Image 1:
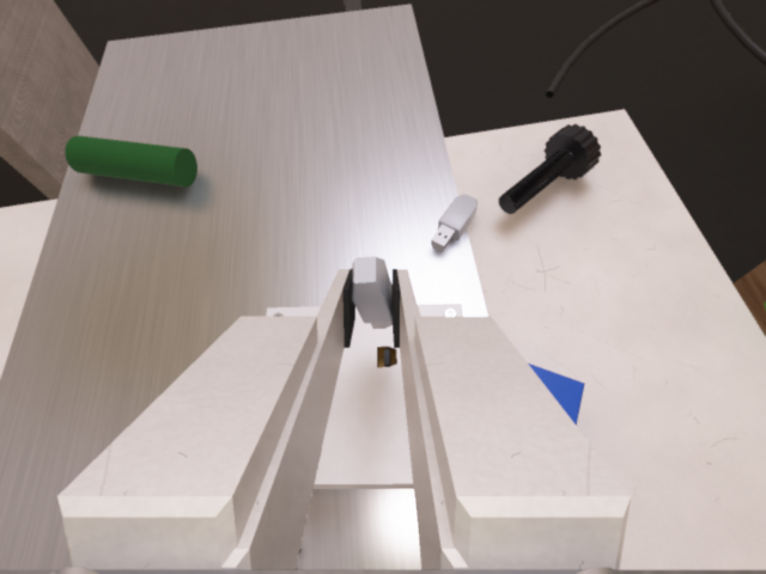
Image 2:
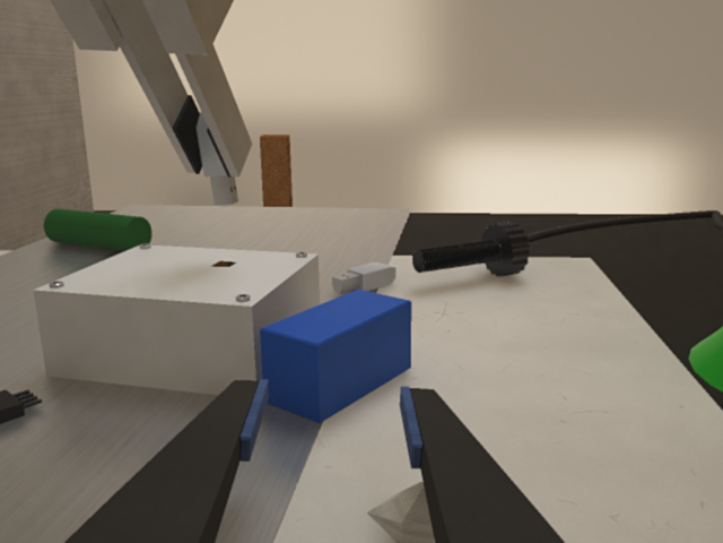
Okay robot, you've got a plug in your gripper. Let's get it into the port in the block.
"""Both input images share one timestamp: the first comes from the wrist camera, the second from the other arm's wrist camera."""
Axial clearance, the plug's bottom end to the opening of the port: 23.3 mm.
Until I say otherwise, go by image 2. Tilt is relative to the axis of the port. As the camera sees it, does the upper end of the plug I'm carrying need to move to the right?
Yes
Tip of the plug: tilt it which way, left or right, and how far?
5° to the left
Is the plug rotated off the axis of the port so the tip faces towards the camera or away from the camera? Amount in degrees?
1 deg towards
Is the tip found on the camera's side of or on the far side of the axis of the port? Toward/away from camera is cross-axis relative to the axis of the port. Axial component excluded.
Far side
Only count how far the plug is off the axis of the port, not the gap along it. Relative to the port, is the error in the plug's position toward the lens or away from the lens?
Away from the lens
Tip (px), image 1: (383, 318)
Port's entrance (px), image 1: (386, 356)
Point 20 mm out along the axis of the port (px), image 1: (384, 338)
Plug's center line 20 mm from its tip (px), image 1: (374, 294)
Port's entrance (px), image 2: (224, 264)
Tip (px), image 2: (227, 203)
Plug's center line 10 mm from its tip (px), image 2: (223, 178)
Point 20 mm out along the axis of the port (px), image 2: (220, 215)
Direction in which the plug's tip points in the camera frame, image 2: [0.10, 0.96, 0.27]
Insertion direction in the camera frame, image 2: [0.01, 0.96, 0.27]
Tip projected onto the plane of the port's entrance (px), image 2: (231, 259)
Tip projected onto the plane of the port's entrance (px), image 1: (386, 341)
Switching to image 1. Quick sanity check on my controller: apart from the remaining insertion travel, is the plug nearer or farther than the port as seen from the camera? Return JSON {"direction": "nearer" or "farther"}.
{"direction": "farther"}
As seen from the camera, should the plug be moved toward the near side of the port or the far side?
near
